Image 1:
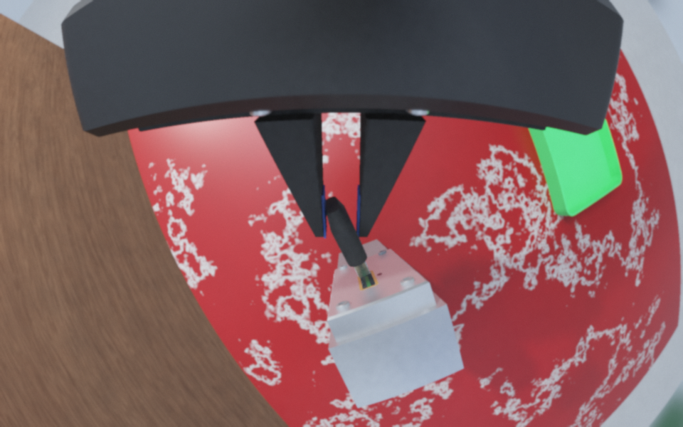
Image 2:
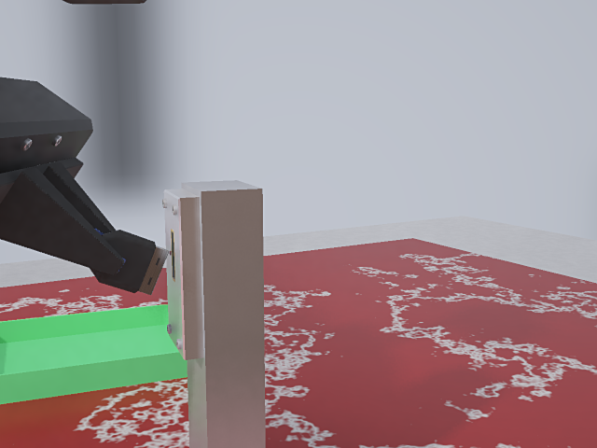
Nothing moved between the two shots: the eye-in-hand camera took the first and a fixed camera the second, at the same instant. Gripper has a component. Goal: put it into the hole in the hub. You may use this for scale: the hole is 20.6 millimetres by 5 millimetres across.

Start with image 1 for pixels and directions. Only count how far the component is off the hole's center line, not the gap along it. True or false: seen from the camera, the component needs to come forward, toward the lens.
True
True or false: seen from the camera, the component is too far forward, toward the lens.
False
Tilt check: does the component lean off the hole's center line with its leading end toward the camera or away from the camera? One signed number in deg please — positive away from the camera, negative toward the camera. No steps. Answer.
24.2
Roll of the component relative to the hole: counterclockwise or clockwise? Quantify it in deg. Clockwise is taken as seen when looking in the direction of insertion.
0.0 deg
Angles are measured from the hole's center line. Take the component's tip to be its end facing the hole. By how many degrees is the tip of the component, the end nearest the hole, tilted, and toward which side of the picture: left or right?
4.4° to the right
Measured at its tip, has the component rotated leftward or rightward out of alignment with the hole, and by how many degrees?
Rightward, 4.4°
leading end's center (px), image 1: [359, 261]
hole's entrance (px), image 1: [367, 279]
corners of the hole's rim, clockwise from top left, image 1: [359, 275], [370, 271], [375, 284], [362, 289]
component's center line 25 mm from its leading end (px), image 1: [335, 211]
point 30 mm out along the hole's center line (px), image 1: [339, 207]
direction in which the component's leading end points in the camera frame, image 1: [0.39, 0.82, 0.42]
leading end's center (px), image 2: [159, 272]
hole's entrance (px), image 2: [173, 255]
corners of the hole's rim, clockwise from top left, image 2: [171, 230], [173, 232], [175, 280], [172, 277]
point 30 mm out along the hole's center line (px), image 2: [100, 261]
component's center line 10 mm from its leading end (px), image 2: [137, 265]
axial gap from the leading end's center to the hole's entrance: 6.4 mm
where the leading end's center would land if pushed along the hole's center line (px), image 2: [173, 270]
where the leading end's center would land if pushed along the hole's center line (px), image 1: [364, 275]
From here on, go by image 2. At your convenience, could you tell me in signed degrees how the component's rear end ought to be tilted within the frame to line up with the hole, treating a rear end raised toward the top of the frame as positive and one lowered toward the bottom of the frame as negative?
-22.6°
